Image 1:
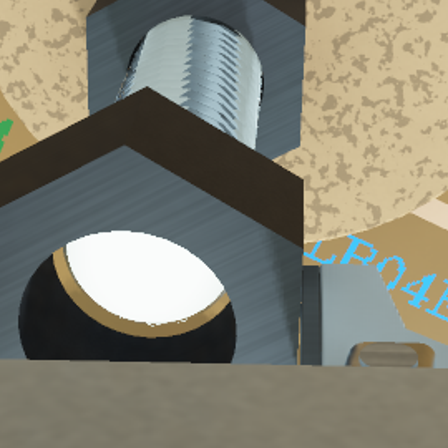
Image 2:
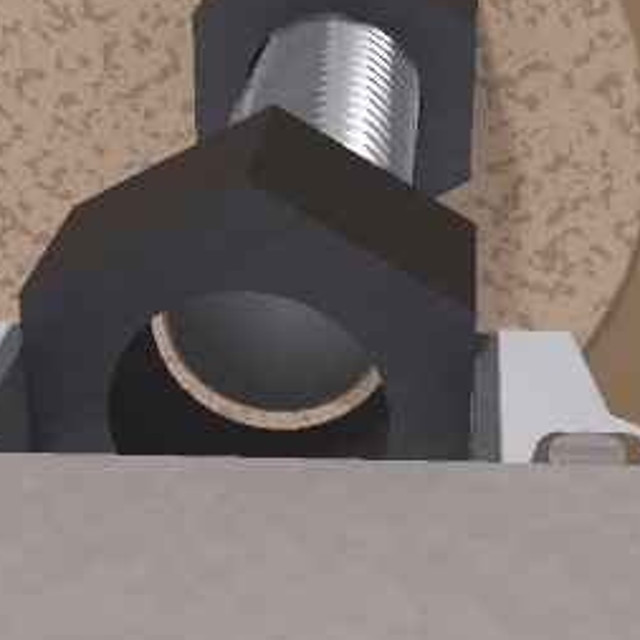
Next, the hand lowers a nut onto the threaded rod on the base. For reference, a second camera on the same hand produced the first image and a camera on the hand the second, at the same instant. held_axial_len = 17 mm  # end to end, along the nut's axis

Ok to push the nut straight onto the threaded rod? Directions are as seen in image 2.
Yes. It's lined up and straight, so guide it straight on.
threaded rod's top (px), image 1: (150, 248)
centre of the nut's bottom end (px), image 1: (148, 252)
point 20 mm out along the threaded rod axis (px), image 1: (126, 340)
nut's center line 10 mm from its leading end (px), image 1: (136, 296)
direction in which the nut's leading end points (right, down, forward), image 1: [0.03, -0.43, 0.90]
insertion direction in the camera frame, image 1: [0.03, -0.43, 0.90]
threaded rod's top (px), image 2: (275, 313)
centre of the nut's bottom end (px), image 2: (275, 319)
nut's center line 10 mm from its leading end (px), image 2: (260, 375)
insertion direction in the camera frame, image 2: [0.03, -0.42, 0.90]
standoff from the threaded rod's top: 1.1 mm
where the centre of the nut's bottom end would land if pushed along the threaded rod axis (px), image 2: (277, 313)
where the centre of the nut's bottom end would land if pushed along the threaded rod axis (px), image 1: (149, 248)
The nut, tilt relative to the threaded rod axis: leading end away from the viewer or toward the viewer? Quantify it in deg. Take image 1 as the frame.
0 deg
